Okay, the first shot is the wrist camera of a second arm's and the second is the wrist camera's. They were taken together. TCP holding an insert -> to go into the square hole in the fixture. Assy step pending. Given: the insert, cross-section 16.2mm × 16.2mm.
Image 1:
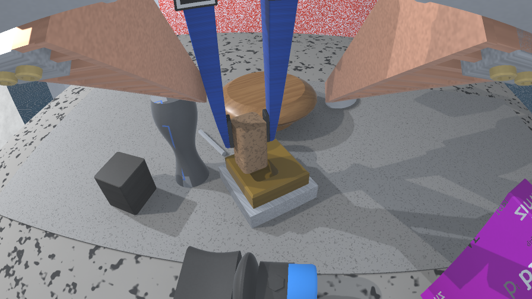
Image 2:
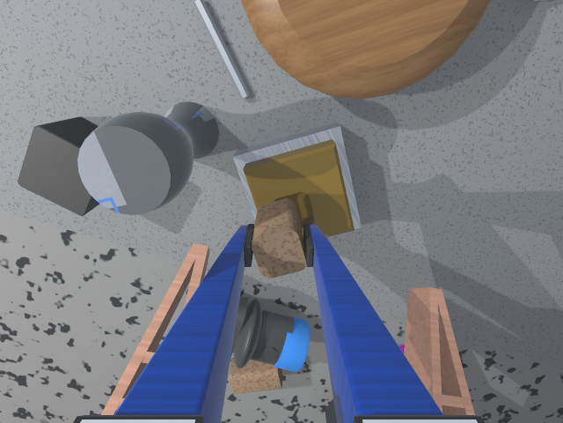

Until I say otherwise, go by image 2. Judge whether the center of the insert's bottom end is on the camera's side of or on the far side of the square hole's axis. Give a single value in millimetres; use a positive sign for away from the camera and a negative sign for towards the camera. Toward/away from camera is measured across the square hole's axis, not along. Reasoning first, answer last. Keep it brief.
Image 2: tip at (279, 219), square hole at (293, 212)
Image 1: tip at (251, 162), square hole at (262, 169)
Let g be the gap along the axis, d the offset away from image 2's camera, and s the offset to the right in image 2
s ≈ -6.4 mm
In image 2 it looks 2.3 mm out along the axis: 0.39 g + 0.92 d + 0.05 s = 2.3
In image 1 it looks 4.9 mm out along the axis: 0.72 g - 0.68 d + 0.14 s = 4.9
Solving: g = 7.7 mm, d = -0.4 mm
So: -0.4
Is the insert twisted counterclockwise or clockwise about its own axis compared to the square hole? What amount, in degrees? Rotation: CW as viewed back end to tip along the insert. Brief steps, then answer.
Across its tip, its midline runs from (260, 223) to (297, 214)
Matched to the square hole, that would run from (260, 223) to (297, 214)
So it's rolled about 0°
So: 0 degrees
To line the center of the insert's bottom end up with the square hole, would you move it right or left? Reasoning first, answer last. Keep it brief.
Tip at (279, 219), square hole at (293, 212)
Gap along the axis ≈ 7.7 mm
Pushed straight in, it lands at (279, 211)
Its miss has a component of 14.5 px left
Scale that way ≈ 2.26 px/mm
Offset = 14.5 / 2.26 = 6.4 mm
So: Right
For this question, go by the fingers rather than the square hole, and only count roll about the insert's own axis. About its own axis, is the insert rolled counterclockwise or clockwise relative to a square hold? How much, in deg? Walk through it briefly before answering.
Across its tip, its midline runs from (260, 223) to (297, 214)
Square in the fingers, that would run from (259, 219) to (298, 219)
So it's rolled about 16° counterclockwise
So: Counterclockwise, 16 degrees
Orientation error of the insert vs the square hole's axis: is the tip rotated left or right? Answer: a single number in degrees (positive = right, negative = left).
-1
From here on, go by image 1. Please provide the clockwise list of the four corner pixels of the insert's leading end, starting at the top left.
(233, 159), (257, 150), (269, 165), (245, 175)
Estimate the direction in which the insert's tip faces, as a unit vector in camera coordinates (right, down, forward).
[0.03, 0.77, 0.64]
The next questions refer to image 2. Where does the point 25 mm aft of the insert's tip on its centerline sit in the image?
(279, 248)
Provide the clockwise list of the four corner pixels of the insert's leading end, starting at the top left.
(254, 206), (292, 196), (302, 230), (266, 240)
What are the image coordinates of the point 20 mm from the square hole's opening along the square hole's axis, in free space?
(295, 232)
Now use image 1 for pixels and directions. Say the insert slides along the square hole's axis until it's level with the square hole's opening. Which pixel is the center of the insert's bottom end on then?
(252, 171)
